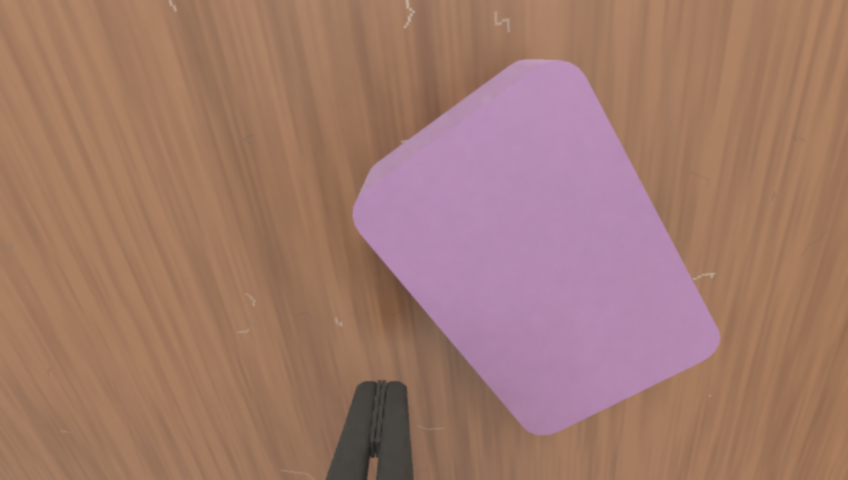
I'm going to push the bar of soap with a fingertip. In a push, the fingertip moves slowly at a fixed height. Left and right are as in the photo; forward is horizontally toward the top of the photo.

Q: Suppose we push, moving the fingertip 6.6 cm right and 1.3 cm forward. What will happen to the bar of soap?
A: It slides, and turns counterclockwise by about 40° (seen from above).

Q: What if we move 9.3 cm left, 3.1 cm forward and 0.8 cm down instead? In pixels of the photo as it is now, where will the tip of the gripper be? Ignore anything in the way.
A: (8, 270)

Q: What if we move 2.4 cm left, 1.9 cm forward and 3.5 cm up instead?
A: (217, 448)

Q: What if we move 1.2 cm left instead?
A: (337, 387)

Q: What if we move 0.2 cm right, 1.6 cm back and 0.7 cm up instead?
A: (390, 454)

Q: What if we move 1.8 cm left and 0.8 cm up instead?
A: (307, 412)
